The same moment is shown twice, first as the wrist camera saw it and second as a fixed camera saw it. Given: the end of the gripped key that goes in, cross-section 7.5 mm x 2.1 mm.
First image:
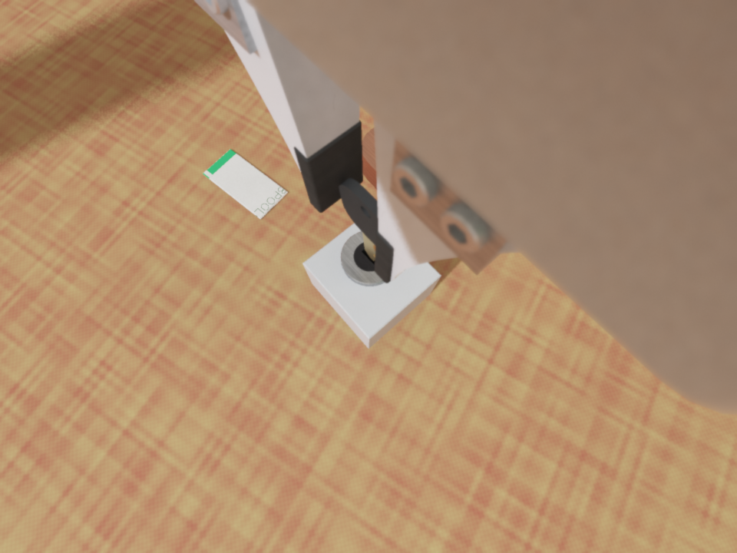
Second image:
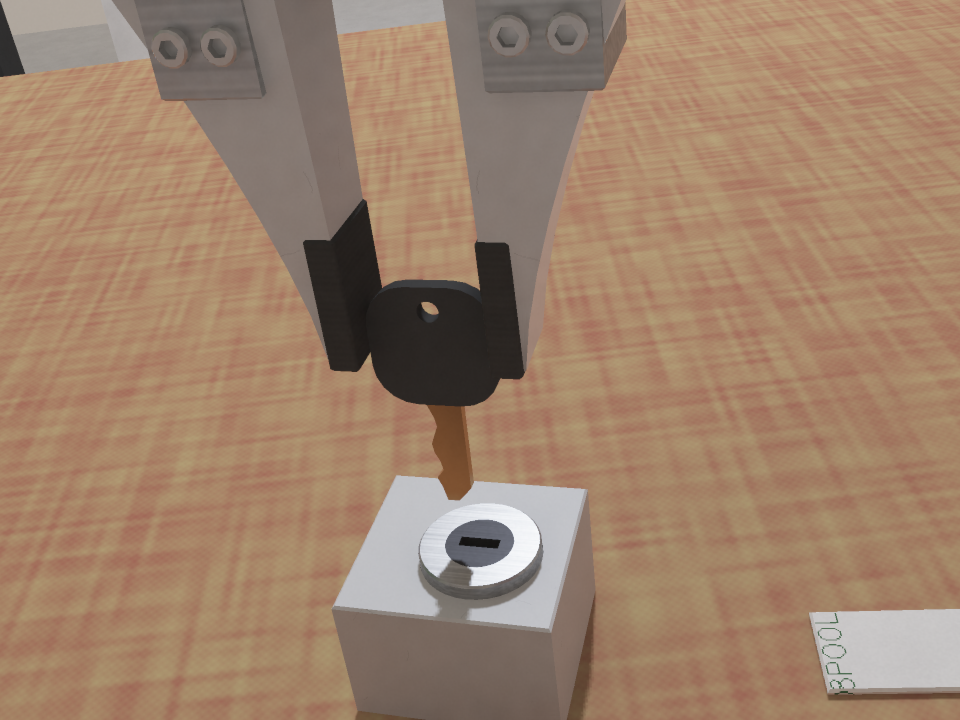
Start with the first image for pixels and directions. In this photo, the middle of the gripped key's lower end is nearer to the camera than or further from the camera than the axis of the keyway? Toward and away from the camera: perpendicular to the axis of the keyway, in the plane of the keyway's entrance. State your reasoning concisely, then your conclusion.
The first image: tip at [373, 257], keyway at [369, 256]
The second image: tip at [455, 496], keyway at [479, 542]
Let g be the gap along the axis, d the offset away from the first image's camera, and s the offset to the right in the first image
s ≈ 1.5 mm
In the first image it looks -0.5 mm out along the axis: 0.37 g + 0.93 d - 0.01 s = -0.5
In the second image it looks 9.2 mm out along the axis: 0.75 g - 0.6 d - 0.3 s = 9.2
Solving: g = 9.4 mm, d = -4.3 mm
Answer: nearer
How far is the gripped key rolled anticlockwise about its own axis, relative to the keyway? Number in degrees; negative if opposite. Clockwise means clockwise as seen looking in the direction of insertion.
0
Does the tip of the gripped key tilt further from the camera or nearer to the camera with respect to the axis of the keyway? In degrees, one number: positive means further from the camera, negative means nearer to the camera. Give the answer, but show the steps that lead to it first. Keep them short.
Tip at [373, 257]
30 mm back along its center line: [371, 224]
If it were straight, that would be at [375, 220]
The difference has a component of 4.0 px nearer to the camera
At about 2.99 px/mm, that's 4.0 / 2.99 = 1.3 mm
Its upper end leans asin(1.3 / 30) = 2° that way, so its tip points further from the camera
Answer: +2
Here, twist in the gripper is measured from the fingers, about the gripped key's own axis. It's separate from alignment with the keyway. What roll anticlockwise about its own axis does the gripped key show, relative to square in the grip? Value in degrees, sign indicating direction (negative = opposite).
0
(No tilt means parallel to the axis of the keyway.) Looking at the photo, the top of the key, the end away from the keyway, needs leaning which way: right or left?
right
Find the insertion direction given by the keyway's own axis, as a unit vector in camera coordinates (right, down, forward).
[-0.01, 0.32, 0.95]
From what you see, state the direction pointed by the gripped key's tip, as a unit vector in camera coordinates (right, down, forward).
[0.04, 0.28, 0.96]
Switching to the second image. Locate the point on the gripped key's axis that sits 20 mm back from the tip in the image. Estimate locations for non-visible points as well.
[443, 408]
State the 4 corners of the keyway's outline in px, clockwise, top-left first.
[461, 536], [500, 540], [497, 548], [458, 545]
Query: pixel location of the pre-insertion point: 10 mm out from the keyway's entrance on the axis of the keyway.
[473, 503]
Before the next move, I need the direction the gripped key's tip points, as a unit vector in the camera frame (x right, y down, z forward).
[0.10, 0.87, 0.48]
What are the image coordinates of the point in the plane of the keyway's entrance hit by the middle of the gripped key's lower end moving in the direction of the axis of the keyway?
[461, 534]
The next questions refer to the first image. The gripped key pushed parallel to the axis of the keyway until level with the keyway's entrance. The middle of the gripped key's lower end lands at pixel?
[373, 266]
